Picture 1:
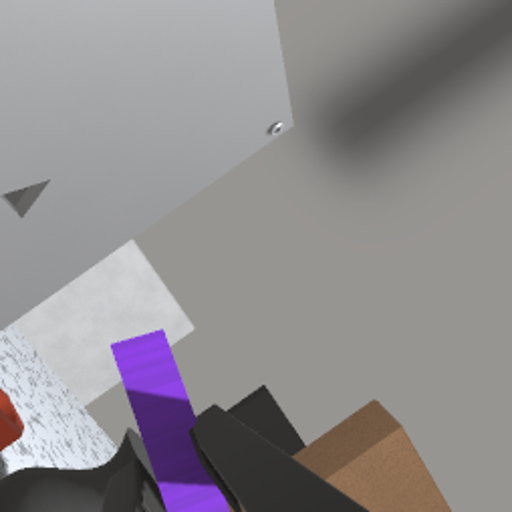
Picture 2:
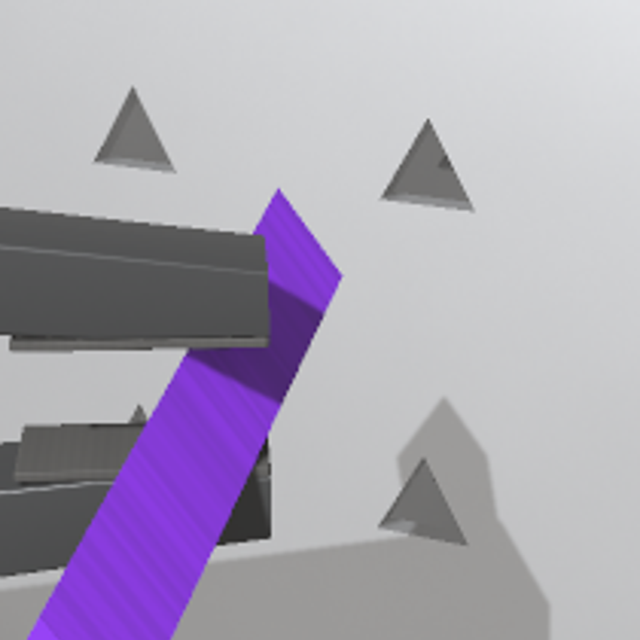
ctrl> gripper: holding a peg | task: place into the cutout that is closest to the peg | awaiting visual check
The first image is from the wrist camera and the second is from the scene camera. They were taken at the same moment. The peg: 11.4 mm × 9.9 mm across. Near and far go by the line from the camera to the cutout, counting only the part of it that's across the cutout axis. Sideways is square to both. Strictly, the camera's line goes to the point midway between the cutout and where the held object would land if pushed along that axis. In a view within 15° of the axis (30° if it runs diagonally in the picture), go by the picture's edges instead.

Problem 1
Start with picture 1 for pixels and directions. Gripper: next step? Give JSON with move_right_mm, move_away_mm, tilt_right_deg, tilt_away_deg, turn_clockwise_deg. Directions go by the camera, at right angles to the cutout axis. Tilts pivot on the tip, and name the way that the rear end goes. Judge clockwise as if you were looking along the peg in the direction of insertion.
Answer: {"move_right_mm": -2.6, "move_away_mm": -1.8, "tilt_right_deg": 14, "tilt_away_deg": -13, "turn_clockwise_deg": 0}
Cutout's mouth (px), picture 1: [24, 198]
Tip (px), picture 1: [131, 340]
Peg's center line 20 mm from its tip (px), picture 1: [167, 442]
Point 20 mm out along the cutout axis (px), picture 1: [68, 267]
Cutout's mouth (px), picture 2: [427, 176]
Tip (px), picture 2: [284, 244]
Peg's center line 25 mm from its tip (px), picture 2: [211, 383]
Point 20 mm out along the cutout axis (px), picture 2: [352, 217]
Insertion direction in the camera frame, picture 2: [0.47, -0.22, 0.86]
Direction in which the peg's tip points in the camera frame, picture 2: [0.27, -0.47, 0.84]
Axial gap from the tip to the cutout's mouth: 40.0 mm
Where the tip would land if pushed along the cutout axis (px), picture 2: [443, 158]
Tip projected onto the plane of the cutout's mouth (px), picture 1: [37, 195]
